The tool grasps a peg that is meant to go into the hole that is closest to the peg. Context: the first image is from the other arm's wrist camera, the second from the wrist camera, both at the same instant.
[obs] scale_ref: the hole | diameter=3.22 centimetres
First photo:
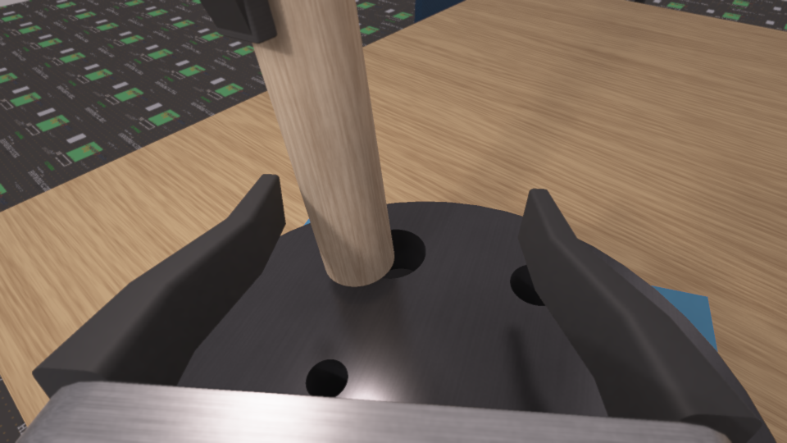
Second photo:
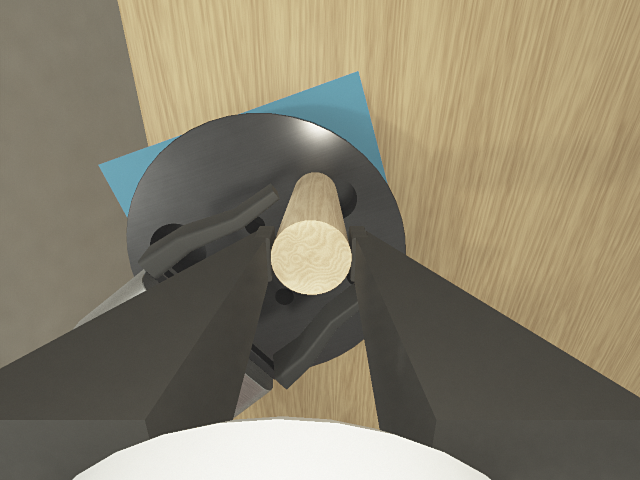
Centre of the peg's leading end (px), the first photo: (359, 258)
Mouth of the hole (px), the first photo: (392, 252)
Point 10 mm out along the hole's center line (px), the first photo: (390, 237)
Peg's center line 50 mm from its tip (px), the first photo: (338, 169)
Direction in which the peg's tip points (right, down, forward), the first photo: [0.11, 0.74, 0.66]
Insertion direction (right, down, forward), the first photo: [0.11, 0.74, 0.66]
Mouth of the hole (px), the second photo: (336, 199)
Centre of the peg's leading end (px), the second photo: (315, 194)
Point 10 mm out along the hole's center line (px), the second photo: (336, 202)
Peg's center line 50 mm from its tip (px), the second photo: (314, 211)
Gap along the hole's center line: 6.4 mm
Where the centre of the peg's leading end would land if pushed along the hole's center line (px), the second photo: (315, 192)
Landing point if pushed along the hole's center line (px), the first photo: (361, 268)
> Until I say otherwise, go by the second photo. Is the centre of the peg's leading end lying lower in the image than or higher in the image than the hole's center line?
Higher
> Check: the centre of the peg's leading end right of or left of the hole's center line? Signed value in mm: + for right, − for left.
-15.7
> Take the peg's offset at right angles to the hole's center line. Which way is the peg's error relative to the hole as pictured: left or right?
Left
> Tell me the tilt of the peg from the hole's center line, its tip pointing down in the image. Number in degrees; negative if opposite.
0
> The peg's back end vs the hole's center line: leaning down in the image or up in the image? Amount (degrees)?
0°
